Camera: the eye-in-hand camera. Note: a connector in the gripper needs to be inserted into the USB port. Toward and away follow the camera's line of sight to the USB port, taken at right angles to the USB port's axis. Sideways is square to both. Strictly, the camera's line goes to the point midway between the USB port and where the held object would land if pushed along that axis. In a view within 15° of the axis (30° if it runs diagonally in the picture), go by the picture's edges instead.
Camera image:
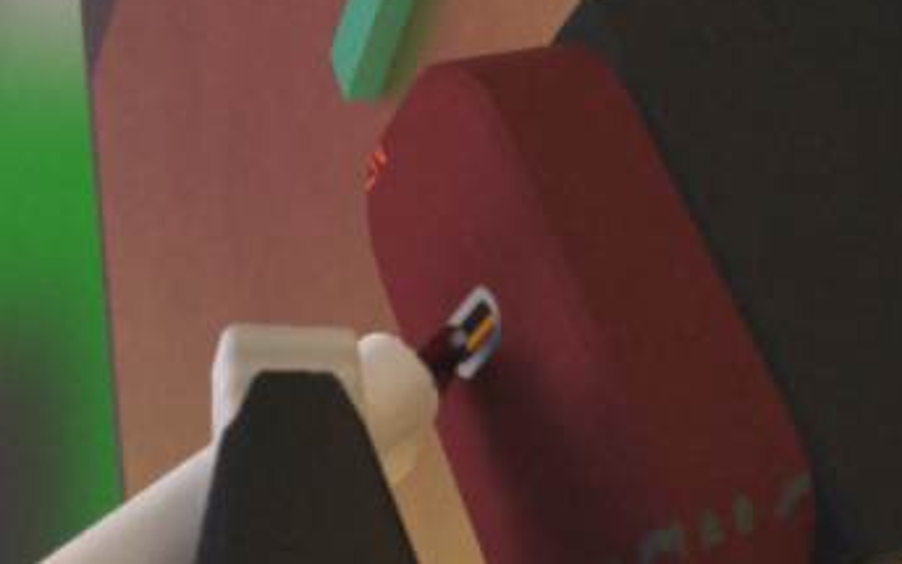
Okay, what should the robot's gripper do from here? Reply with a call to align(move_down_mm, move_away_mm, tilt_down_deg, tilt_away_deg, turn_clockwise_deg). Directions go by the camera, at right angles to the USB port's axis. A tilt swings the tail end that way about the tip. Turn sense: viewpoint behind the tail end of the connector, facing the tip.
align(-1.5, -1.6, -17, 13, 13)

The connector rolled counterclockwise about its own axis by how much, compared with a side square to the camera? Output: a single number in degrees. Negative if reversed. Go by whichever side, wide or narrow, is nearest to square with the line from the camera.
18

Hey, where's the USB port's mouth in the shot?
(473, 332)

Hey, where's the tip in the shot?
(447, 359)

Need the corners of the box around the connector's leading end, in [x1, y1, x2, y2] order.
[426, 322, 470, 394]

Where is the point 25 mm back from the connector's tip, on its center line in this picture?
(215, 535)

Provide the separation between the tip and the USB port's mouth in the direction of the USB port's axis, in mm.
2 mm

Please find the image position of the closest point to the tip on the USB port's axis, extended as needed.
(451, 338)

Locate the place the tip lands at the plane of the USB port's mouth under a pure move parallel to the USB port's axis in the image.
(468, 353)
